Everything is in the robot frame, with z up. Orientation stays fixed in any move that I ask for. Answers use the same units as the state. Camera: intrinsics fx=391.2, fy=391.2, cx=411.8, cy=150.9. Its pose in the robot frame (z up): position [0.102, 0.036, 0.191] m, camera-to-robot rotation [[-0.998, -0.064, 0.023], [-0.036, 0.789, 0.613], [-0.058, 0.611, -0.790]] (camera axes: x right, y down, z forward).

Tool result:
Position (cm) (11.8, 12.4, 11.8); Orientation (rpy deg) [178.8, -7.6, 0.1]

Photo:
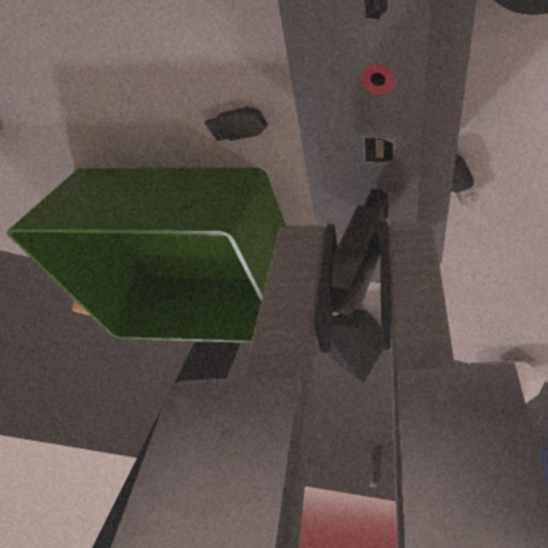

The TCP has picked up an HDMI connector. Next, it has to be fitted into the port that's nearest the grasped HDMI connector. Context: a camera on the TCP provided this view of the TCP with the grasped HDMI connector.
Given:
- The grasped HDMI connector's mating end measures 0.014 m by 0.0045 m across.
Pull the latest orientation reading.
[178.8, -7.6, 0.1]

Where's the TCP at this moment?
(11.8, 12.4, 11.8)

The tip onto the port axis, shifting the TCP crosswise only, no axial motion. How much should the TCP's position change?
(0.0, 0.2, 0.0)
